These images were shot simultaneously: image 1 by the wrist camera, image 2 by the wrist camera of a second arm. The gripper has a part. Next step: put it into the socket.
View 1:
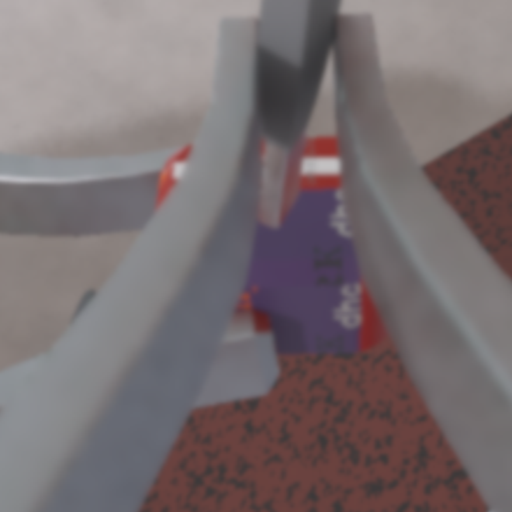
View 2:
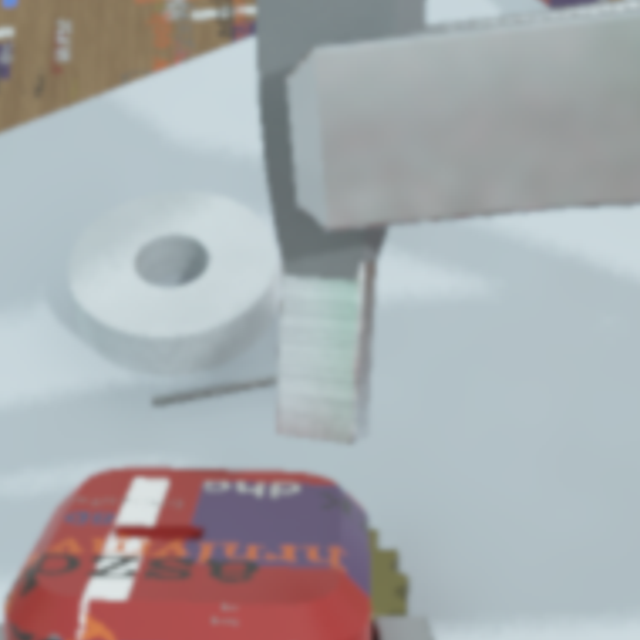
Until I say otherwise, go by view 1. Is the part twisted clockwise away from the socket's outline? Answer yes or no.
Yes

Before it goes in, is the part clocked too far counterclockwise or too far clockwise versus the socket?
clockwise

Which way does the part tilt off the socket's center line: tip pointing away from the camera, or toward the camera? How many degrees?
Away, 1 degree

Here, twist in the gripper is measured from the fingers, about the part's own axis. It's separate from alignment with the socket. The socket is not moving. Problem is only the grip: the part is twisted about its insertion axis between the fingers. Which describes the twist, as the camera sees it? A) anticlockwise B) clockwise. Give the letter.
B

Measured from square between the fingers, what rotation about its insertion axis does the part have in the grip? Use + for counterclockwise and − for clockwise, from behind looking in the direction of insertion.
-25°

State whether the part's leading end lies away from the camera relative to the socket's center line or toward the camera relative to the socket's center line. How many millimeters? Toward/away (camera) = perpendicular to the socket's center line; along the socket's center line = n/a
Toward, 12 mm

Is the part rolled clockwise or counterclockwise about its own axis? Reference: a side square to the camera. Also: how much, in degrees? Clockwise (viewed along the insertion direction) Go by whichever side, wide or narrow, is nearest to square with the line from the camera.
Clockwise, 20 degrees

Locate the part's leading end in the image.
(278, 207)

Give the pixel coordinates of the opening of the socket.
(264, 178)

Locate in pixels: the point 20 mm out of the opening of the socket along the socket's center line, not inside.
(257, 66)

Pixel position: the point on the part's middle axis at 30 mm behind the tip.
(301, 16)

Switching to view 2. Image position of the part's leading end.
(321, 436)

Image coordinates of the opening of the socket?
(158, 532)

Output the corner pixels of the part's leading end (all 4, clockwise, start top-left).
(273, 434), (290, 428), (369, 439), (353, 444)

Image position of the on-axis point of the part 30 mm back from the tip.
(339, 25)

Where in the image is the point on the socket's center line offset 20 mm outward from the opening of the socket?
(155, 277)

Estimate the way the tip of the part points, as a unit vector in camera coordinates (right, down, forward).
[-0.02, 0.97, 0.23]

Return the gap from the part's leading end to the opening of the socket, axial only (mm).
7 mm

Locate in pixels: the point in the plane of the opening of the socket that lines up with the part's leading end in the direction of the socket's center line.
(318, 527)

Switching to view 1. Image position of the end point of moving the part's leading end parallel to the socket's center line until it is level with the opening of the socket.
(280, 248)
